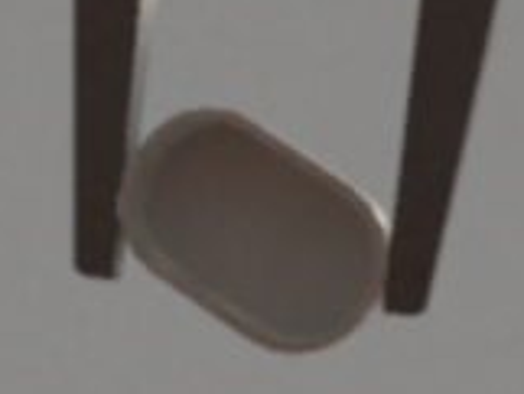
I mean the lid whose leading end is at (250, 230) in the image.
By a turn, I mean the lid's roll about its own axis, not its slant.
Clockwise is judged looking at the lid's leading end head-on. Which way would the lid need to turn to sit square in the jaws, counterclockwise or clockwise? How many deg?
27° counterclockwise
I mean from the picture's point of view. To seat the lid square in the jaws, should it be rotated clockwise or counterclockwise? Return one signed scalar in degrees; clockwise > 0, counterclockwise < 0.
-27
